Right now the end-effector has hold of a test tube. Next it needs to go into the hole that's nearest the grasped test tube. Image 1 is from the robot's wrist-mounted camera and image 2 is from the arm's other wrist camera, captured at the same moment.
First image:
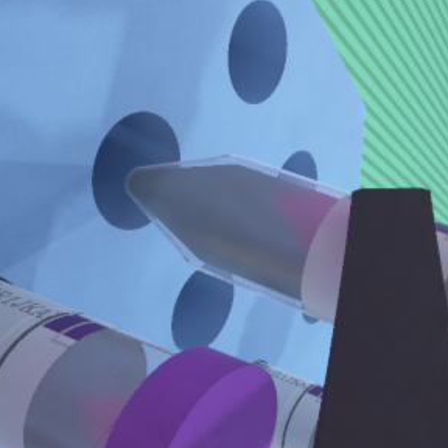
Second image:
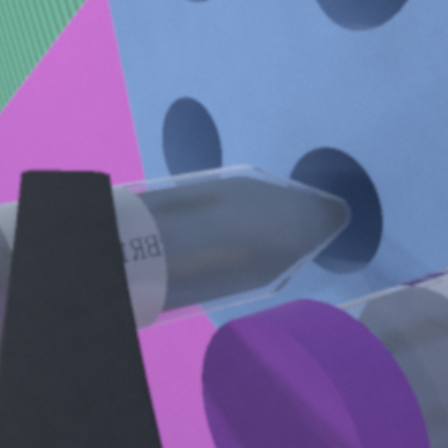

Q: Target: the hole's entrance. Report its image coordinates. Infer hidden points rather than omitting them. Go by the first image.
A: [139, 172]
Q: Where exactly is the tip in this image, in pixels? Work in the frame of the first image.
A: [134, 181]
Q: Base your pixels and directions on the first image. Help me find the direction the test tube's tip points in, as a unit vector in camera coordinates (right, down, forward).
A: [-0.89, -0.33, 0.31]
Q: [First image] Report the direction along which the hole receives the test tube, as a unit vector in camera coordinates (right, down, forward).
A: [-0.90, -0.27, 0.35]
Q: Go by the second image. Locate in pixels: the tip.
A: [338, 213]
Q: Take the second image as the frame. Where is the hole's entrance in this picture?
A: [331, 211]
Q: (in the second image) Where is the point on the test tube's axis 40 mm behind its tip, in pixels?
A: [175, 247]
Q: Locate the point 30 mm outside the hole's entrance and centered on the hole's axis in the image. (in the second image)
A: [211, 244]
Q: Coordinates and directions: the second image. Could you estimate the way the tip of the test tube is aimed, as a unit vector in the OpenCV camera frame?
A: [0.89, -0.18, 0.41]
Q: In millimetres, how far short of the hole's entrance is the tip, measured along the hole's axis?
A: 0.4 mm
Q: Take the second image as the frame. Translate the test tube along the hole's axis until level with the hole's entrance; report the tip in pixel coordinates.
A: [340, 212]
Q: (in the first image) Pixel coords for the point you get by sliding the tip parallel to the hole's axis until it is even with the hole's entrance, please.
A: [133, 180]
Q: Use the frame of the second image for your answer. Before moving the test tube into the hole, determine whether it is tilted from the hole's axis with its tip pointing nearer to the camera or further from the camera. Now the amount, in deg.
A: further, 3°
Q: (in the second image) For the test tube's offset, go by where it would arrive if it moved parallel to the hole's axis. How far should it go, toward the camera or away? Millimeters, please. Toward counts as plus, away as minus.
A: -2.4 mm
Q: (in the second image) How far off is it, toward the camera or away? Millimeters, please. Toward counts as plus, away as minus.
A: +2.4 mm
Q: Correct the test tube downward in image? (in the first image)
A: No
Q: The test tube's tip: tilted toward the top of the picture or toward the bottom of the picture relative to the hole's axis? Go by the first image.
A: up
